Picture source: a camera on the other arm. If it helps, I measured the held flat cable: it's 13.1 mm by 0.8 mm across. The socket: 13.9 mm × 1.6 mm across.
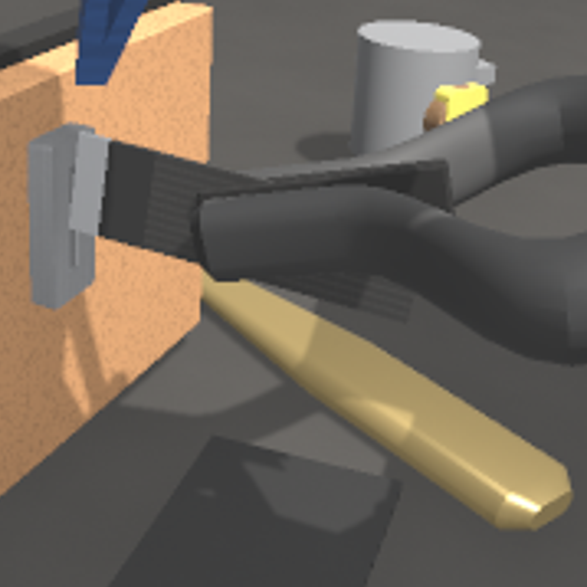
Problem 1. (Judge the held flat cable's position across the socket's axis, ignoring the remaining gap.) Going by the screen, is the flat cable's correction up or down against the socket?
The correction is down on the screen.
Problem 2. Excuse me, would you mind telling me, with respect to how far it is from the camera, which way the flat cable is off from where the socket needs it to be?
Too near the camera
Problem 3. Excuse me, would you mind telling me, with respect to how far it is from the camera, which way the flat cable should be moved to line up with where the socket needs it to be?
Farther from the camera
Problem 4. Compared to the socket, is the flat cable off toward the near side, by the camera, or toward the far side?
Toward the near side, 4.0 mm.
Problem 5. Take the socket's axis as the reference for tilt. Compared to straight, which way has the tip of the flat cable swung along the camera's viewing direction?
Toward the camera
